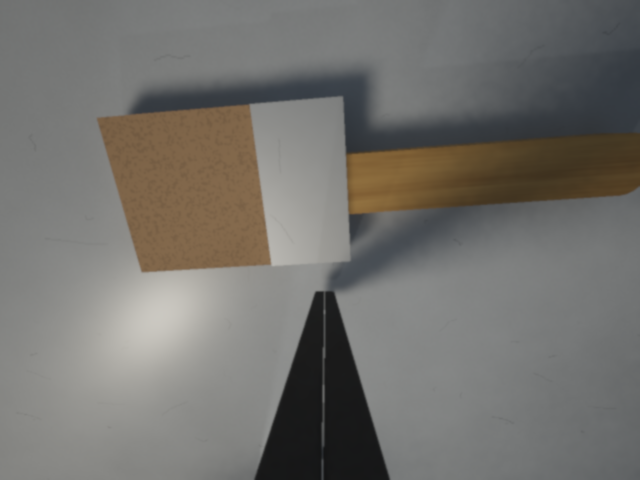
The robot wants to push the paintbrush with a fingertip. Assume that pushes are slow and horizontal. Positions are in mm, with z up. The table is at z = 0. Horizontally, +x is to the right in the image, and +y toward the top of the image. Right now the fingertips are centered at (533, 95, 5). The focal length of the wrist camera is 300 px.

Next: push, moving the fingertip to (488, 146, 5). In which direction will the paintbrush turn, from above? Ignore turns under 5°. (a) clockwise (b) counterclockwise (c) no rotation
a

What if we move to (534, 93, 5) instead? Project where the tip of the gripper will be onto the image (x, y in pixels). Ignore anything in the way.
(327, 302)

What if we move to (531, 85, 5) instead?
(321, 320)
